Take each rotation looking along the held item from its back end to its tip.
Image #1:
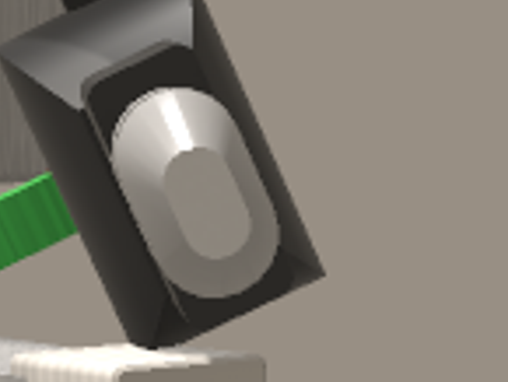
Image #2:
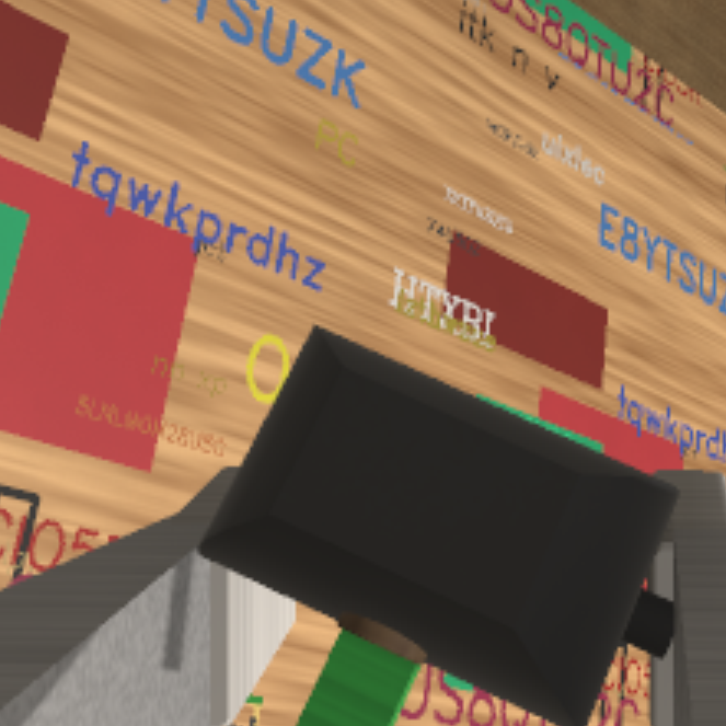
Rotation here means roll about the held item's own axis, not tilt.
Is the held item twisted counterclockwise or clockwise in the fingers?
clockwise
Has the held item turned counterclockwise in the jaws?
no
